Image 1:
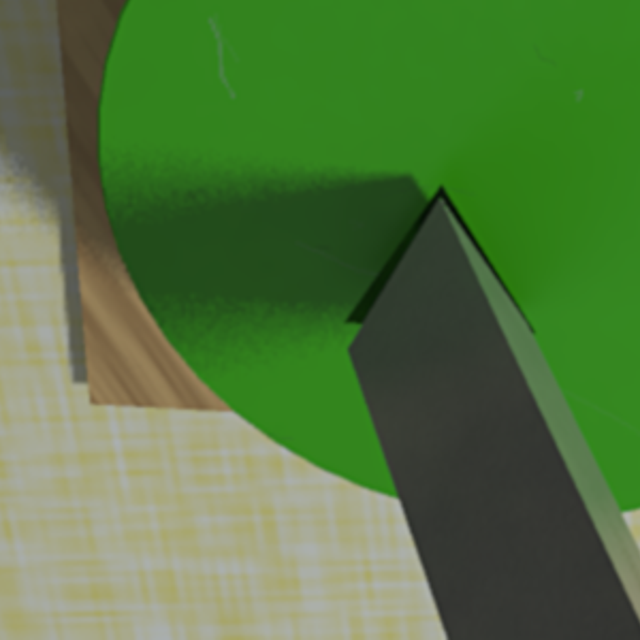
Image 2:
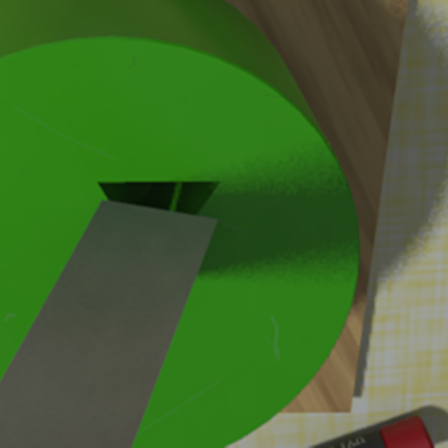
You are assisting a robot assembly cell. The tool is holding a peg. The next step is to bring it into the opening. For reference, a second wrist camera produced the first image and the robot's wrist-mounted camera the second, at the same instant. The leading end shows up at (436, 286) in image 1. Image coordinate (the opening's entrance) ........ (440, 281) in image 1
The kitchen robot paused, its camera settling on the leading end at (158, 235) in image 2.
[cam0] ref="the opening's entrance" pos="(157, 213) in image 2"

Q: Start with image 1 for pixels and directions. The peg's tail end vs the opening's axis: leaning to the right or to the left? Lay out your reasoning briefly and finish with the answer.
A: Leading end at (436, 286)
50 mm back along its center line: (554, 555)
If it were straight, that would be at (374, 571)
The difference has a component of 172.9 px to the right
At about 10.49 px/mm, that's 172.9 / 10.49 = 16.5 mm
Its tail end leans asin(16.5 / 50) = 19° that way, so its leading end points to the left
So: Right
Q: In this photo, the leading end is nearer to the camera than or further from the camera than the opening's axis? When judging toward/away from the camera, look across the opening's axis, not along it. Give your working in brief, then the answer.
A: Image 1: leading end at (436, 286), opening at (440, 281)
Image 2: leading end at (158, 235), opening at (157, 213)
Let g be the gap along the axis, d the offset away from image 1's camera, and s the offset to the right in image 1
s ≈ -0.3 mm
In image 1 it looks 0.7 mm out along the axis: 0.55 g + 0.84 d = 0.7
In image 2 it looks 4.2 mm out along the axis: 0.51 g - 0.79 d - 0.36 s = 4.2
Solving: g = 4.6 mm, d = -2.2 mm
So: Nearer
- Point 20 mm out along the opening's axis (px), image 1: (419, 378)
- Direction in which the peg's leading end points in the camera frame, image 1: [-0.34, -0.42, 0.84]
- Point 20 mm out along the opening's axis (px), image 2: (170, 270)
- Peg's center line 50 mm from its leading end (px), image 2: (85, 398)
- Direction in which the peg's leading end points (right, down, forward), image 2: [0.33, -0.39, 0.86]
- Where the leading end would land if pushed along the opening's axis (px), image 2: (155, 223)
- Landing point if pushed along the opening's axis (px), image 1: (441, 265)
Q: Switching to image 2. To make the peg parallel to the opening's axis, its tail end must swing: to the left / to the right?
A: Right
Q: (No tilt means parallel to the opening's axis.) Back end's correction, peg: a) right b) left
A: a
